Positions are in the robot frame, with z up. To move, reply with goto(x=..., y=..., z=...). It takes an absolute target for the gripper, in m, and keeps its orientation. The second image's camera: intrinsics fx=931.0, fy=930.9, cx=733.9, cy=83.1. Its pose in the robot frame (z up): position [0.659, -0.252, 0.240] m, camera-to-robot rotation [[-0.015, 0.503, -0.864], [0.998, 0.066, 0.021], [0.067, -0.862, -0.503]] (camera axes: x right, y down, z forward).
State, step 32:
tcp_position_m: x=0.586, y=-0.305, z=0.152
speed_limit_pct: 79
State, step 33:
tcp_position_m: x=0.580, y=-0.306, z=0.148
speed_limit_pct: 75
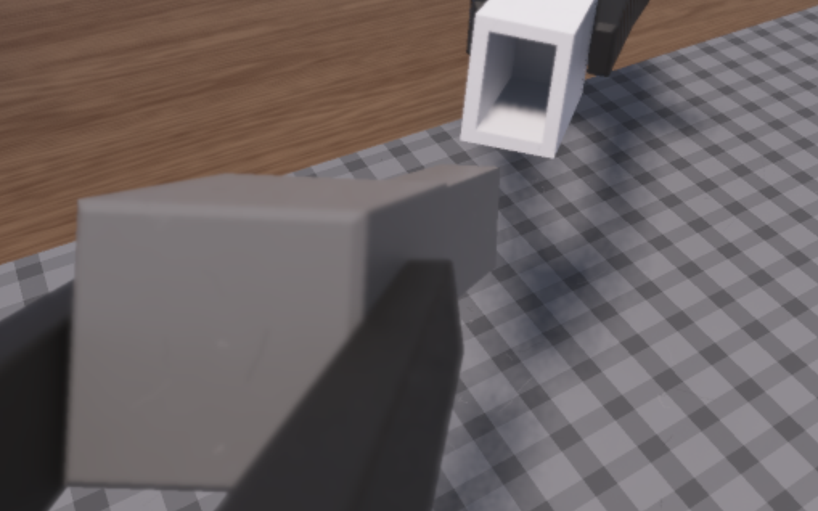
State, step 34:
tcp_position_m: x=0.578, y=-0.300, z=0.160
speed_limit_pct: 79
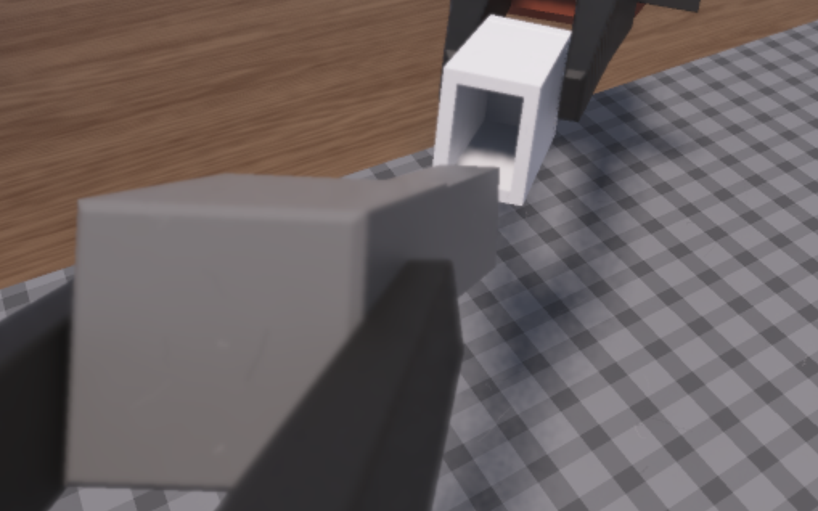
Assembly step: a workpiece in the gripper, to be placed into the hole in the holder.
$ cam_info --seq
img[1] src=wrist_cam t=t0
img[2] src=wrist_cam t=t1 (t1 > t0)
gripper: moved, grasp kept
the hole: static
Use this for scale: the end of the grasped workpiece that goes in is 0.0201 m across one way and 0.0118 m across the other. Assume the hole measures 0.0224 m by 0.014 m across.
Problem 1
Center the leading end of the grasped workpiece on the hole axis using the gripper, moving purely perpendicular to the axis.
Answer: goto(x=0.576, y=-0.300, z=0.171)

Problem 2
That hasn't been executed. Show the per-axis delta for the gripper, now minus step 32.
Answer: x=-0.008, y=0.005, z=0.008

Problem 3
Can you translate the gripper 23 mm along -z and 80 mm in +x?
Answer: goto(x=0.658, y=-0.300, z=0.137)
